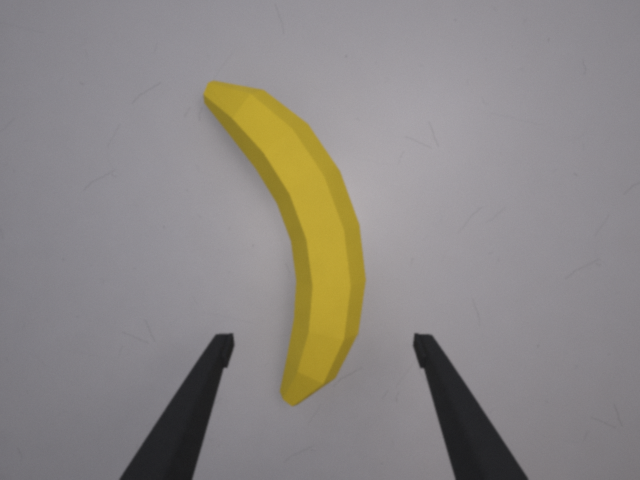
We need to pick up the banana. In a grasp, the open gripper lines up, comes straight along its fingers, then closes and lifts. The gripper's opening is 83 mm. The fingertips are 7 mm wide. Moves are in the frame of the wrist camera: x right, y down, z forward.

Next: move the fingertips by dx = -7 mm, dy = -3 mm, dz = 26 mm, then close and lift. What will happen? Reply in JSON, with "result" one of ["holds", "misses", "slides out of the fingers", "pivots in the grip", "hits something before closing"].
{"result": "holds"}

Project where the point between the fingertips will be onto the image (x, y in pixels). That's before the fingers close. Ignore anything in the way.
(310, 321)

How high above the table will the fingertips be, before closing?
9 mm

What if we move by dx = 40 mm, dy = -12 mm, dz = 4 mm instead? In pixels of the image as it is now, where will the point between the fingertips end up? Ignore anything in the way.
(408, 310)

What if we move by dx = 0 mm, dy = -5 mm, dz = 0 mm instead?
(324, 328)

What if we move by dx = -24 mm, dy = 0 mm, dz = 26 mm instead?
(278, 325)
